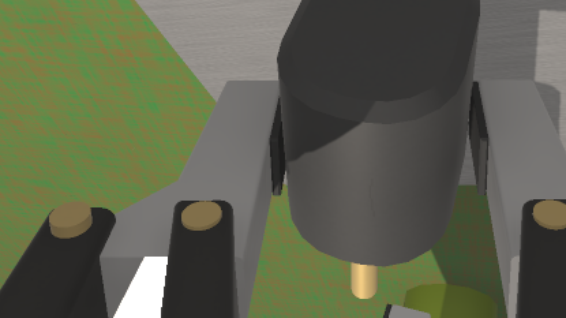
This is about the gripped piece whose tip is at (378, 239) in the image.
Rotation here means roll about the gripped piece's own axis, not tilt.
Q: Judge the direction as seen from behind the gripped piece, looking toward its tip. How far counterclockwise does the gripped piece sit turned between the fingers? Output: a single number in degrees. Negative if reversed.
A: -14
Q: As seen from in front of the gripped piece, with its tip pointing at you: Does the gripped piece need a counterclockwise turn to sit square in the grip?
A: no
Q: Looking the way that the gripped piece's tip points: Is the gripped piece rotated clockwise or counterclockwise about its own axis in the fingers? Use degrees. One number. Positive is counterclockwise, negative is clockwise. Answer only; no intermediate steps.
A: -14
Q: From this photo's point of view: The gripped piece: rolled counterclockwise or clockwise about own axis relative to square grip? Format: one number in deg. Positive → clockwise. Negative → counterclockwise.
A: 14
